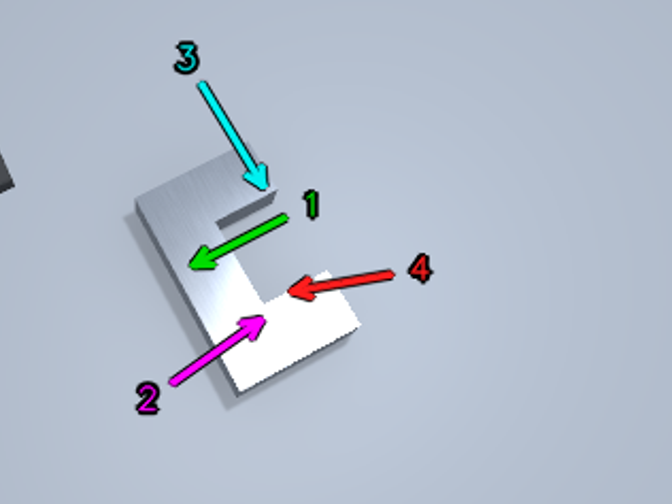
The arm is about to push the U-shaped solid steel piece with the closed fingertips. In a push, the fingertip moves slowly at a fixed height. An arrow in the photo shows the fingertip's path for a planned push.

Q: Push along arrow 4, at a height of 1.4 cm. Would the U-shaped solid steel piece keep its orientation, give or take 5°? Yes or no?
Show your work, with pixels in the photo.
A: The push goes from (390, 274) to (293, 291).
In the photo, it goes mostly left.
The center of mass is at (234, 269).
The push's line passes below the center of mass.
Pushing left, below the center of mass, turns it clockwise.
Answer: No
